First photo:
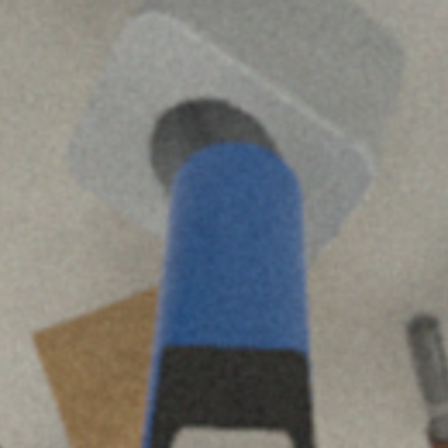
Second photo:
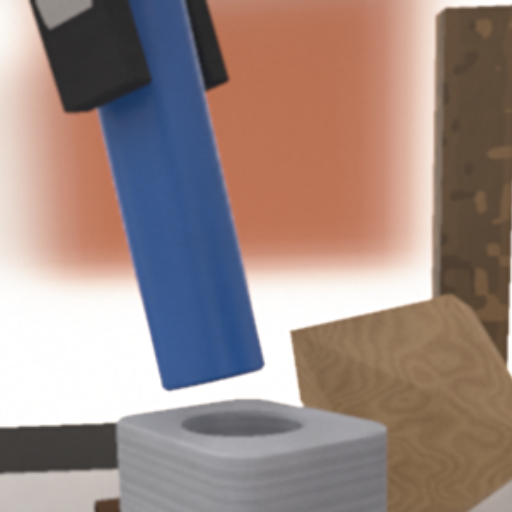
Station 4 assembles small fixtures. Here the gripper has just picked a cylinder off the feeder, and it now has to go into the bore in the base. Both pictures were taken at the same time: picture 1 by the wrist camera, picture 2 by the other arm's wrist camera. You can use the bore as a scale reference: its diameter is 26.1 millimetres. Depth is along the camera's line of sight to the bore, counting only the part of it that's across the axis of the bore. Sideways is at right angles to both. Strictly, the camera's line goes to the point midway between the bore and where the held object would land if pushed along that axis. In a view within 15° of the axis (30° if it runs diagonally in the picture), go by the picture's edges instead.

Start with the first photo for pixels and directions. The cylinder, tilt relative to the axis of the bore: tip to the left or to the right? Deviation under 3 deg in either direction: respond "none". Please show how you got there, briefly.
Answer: Tip at (237, 197)
30 mm back along its center line: (233, 304)
If it were straight, that would be at (191, 296)
The difference has a component of 41.5 px to the right
At about 6.26 px/mm, that's 41.5 / 6.26 = 6.6 mm
Its back end leans asin(6.6 / 30) = 13° that way, so its tip points to the left
=> left

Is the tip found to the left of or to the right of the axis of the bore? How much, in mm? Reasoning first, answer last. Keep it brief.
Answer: Tip at (237, 197), bore at (213, 165)
Gap along the axis ≈ 8.9 mm
Pushed straight in, it lands at (248, 172)
Its miss has a component of 35.2 px to the right
Scale that way ≈ 5.34 px/mm
Offset = 35.2 / 5.34 = 6.6 mm
=> right, 6.6 mm

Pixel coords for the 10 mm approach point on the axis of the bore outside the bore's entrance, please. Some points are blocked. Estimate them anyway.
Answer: (198, 193)

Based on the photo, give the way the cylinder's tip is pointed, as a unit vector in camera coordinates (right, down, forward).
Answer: [-0.04, -0.73, 0.68]

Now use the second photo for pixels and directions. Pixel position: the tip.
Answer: (214, 381)

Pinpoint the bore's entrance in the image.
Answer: (243, 422)

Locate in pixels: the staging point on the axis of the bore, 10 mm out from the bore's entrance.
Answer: (242, 378)

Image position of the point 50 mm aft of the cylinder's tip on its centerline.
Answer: (164, 161)

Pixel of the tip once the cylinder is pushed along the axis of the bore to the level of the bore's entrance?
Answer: (215, 420)
